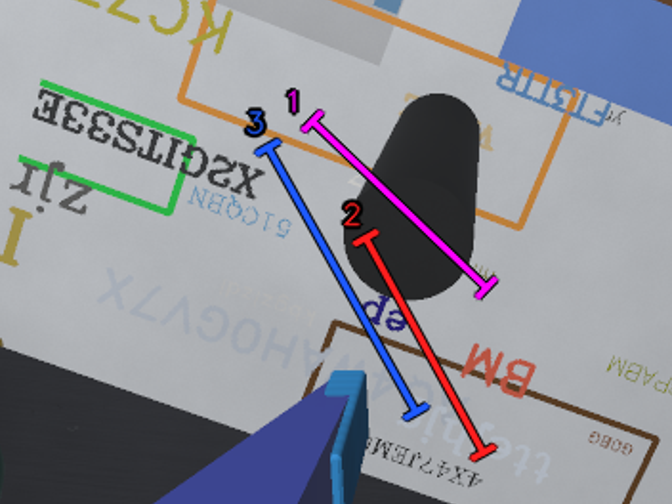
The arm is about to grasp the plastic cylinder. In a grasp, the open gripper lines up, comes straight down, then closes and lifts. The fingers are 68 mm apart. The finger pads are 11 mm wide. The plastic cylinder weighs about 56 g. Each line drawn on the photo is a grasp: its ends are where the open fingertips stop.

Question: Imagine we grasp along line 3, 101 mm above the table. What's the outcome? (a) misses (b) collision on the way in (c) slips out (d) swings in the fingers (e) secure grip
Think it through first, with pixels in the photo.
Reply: Open fingertips: [268, 147] and [416, 411]
Way in: clear.
Between the pads: nothing. They close 5 mm short of it.
Answer: a
